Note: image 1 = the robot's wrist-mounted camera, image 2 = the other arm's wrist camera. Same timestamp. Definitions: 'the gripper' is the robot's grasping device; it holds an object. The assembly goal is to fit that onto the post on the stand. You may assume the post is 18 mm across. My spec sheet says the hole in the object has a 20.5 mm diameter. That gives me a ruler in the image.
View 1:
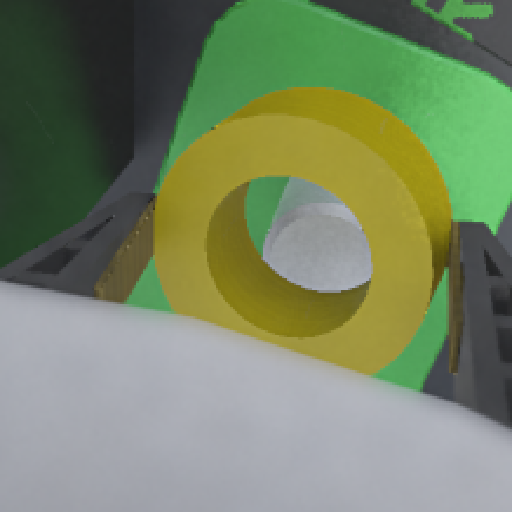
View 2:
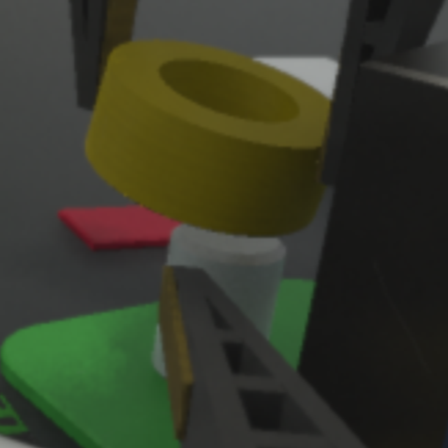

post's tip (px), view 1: [323, 264]
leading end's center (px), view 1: [319, 218]
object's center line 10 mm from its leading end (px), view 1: [296, 247]
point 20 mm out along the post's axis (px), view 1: [307, 329]
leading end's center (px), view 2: [199, 176]
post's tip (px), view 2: [229, 234]
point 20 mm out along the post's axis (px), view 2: [251, 110]
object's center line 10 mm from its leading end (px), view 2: [220, 113]
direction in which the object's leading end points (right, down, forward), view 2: [-0.23, 0.84, 0.49]
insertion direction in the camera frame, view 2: [-0.09, 0.92, 0.39]
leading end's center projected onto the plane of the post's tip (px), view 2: [187, 251]
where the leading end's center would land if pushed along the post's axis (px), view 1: [328, 186]
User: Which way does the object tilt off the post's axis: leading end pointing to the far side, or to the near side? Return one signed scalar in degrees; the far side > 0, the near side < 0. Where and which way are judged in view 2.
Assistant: 5
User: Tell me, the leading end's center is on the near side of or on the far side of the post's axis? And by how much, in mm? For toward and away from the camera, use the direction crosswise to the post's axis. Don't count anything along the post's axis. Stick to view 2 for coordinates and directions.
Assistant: near side, 10.2 mm
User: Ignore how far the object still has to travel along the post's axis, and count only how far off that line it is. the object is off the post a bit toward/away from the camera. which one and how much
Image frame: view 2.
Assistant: toward, 10.2 mm
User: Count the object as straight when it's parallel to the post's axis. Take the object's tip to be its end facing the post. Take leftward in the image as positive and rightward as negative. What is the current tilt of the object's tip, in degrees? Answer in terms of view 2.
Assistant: 9°
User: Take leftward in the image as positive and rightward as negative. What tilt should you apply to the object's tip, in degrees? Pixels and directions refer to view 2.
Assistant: -9°
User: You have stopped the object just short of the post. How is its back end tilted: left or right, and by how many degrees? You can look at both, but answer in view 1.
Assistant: Left, 10°
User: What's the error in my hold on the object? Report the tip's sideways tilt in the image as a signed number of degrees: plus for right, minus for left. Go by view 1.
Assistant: 10°
